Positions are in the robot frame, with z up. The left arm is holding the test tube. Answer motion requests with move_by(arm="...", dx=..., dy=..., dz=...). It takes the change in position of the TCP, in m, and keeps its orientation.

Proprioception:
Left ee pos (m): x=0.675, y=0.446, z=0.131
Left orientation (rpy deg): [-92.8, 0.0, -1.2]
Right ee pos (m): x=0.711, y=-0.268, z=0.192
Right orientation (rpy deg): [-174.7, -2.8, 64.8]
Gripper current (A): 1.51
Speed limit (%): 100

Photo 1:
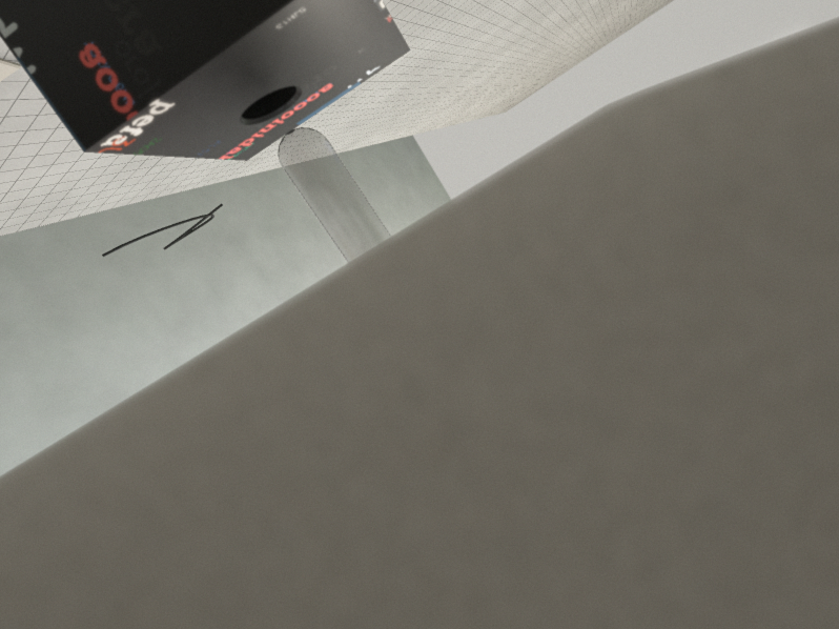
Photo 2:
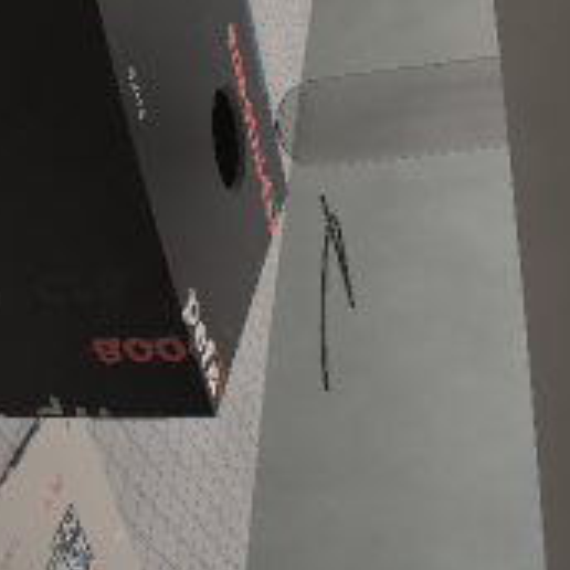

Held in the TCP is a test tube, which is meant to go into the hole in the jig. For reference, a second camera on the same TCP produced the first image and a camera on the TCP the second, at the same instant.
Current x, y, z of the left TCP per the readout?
x=0.675, y=0.446, z=0.131

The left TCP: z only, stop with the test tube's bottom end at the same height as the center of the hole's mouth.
move_by(arm="left", dx=0.000, dy=0.000, dz=-0.007)
